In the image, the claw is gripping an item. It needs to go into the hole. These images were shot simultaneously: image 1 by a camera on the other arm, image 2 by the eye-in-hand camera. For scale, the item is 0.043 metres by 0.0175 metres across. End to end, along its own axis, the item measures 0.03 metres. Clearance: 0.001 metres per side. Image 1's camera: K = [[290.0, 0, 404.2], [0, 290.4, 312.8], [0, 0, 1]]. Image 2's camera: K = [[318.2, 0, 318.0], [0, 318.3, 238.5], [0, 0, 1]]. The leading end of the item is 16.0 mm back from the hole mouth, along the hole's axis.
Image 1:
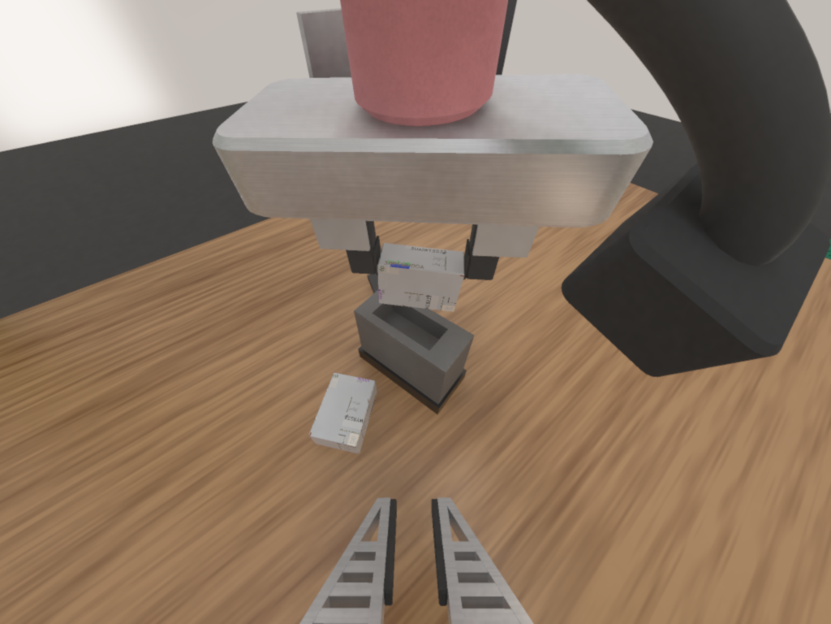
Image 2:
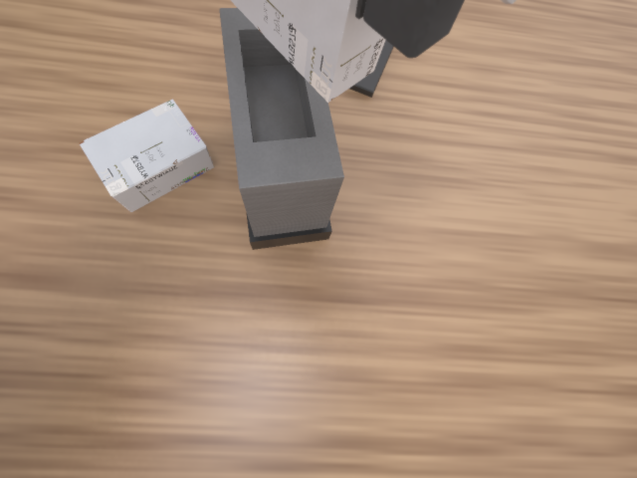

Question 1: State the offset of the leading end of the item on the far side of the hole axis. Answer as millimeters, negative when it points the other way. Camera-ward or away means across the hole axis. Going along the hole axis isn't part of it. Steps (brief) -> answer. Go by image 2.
Image 2: lower end at (300, 35), hole at (275, 80)
Image 1: lower end at (417, 296), hole at (409, 320)
Let g be the gap along the axis, d the offset away from image 2's camera, and s the offset to the right in image 2
s ≈ 7.5 mm
In image 2 it looks 11.6 mm out along the axis: 0.69 g + 0.72 d - 0.03 s = 11.6
In image 1 it looks 4.6 mm across the axis (right is positive): -0.7 d + 0.71 s = 4.6
Solving: g = 16.1 mm, d = 1.0 mm
Final answer: 1.0
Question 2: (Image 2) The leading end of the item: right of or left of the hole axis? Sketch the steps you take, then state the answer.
Lower end at (300, 35), hole at (275, 80)
Gap along the axis ≈ 16.0 mm
Pushed straight in, it lands at (298, 79)
Its miss has a component of 23.0 px right
Scale that way ≈ 3.06 px/mm
Offset = 23.0 / 3.06 = 7.5 mm
Final answer: Right
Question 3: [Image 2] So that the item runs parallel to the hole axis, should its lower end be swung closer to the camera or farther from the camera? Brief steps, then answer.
If it were straight, the item would be seen about 50° from end-on
It's seen about 47° from end-on
Its rear end leans 50 - 47 = 3° closer to the camera, so its lower end points farther from the camera
Final answer: Closer
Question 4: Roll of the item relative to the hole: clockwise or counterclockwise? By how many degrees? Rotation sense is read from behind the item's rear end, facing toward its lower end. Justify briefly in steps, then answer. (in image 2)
Across its lower end, its midline runs from (277, 49) to (321, 22)
Matched to the hole, that would run from (271, 36) to (328, 34)
So it's rolled about 32° counterclockwise
Final answer: 32° counterclockwise
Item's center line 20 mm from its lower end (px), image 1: (420, 272)
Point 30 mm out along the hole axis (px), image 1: (409, 287)
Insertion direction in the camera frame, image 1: [0.00, 0.63, 0.78]
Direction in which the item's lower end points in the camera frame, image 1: [-0.05, 0.61, 0.79]
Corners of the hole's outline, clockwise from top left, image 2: (238, 29), (294, 27), (316, 136), (252, 142)
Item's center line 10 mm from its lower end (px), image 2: (302, 1)
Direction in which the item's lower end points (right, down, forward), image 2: [-0.12, 0.25, 0.96]
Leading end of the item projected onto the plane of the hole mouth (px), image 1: (416, 313)
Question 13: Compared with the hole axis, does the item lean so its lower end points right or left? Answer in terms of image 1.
Left
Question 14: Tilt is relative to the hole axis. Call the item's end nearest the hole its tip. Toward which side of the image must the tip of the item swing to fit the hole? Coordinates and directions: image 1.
Right
